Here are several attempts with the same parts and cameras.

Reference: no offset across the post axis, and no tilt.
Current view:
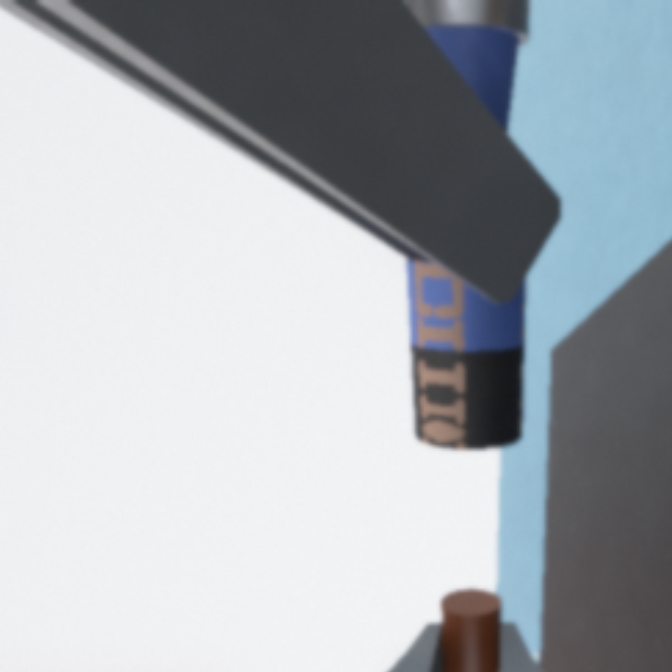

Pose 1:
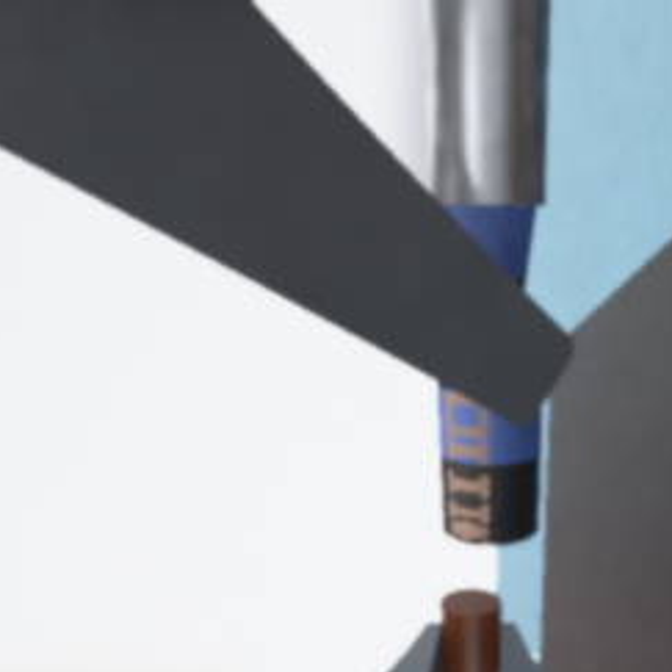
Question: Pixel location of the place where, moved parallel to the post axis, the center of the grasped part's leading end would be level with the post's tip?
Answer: (490, 587)

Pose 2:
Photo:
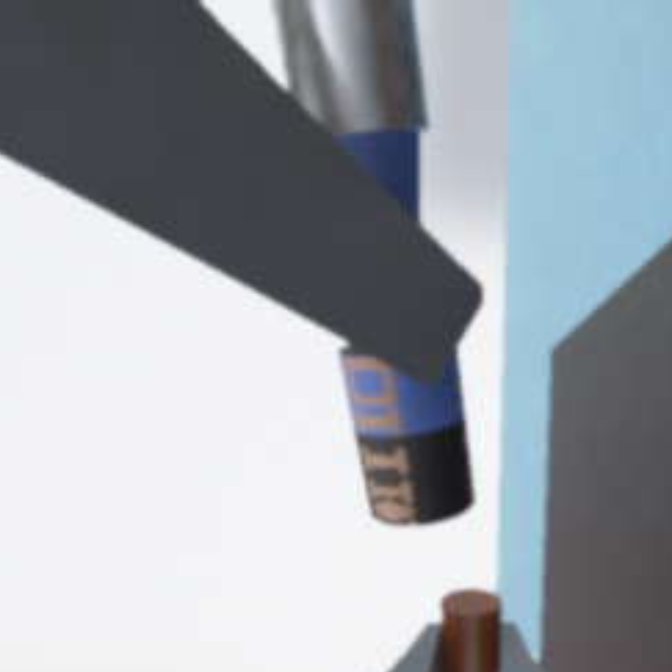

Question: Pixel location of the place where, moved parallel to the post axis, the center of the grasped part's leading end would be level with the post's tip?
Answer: (428, 610)

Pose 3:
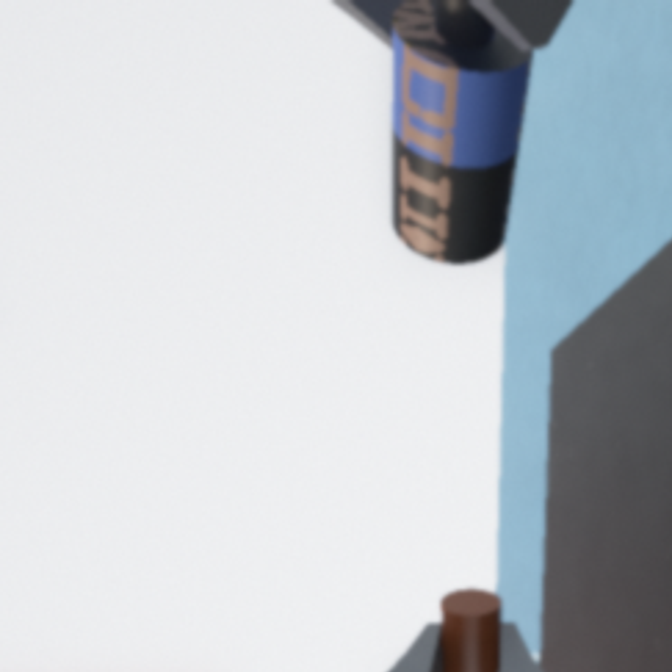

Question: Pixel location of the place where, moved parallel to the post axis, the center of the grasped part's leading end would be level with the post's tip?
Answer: (457, 578)

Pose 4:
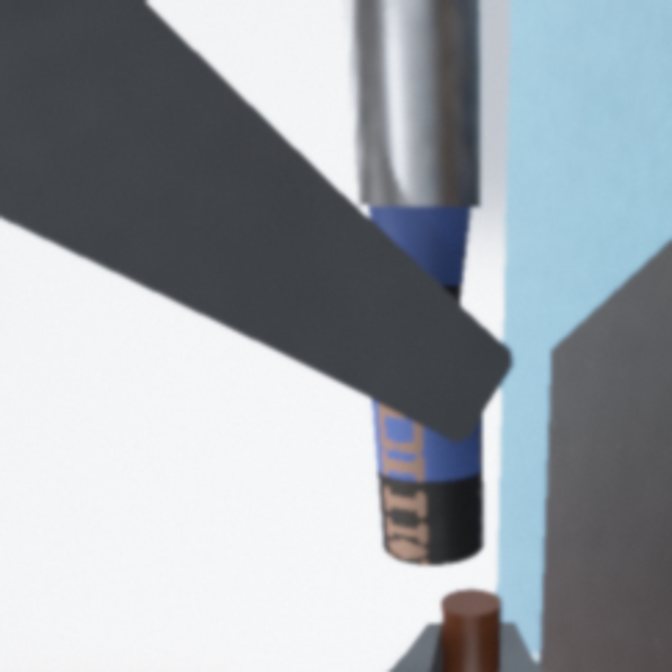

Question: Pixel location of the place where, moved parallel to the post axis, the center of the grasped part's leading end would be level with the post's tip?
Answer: (436, 605)

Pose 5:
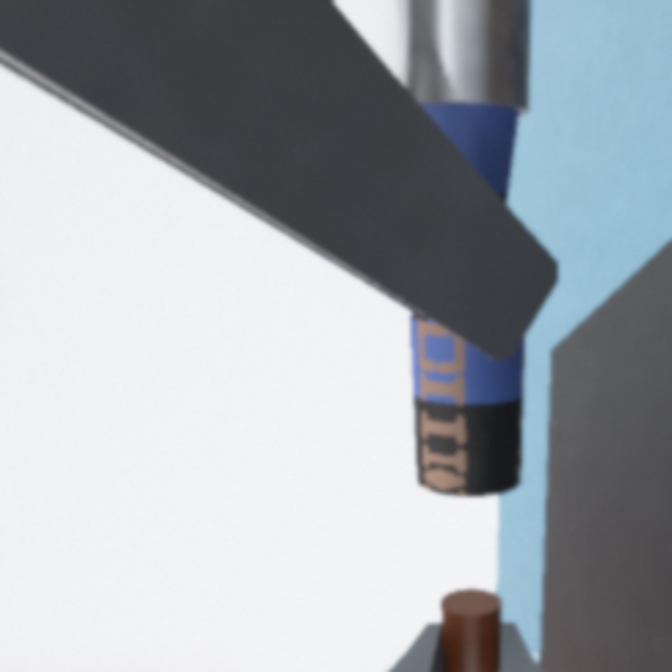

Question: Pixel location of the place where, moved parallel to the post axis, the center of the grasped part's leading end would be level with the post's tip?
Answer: (470, 601)

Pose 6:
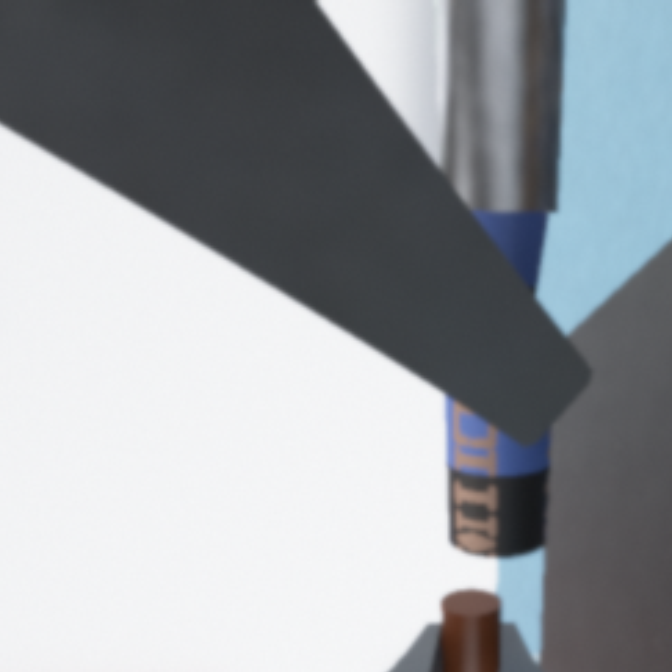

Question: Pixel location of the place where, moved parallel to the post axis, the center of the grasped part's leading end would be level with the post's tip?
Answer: (497, 595)

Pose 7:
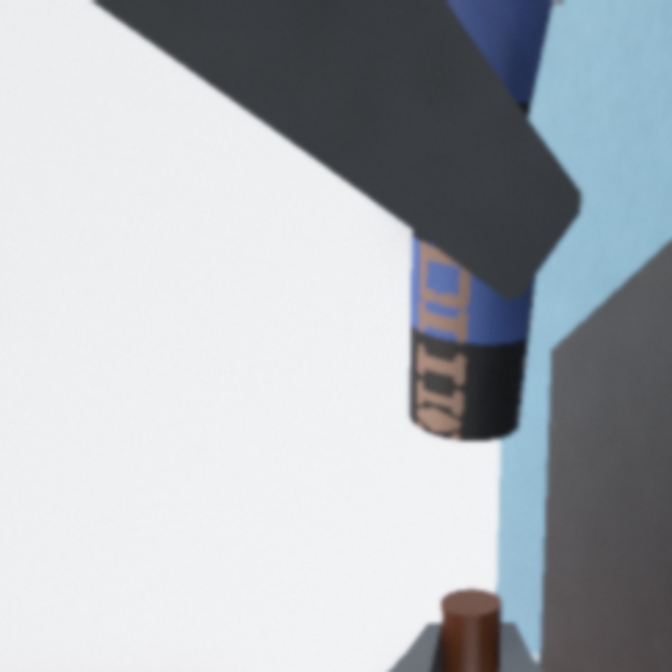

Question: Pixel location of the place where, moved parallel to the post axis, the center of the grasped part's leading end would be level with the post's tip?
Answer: (467, 606)
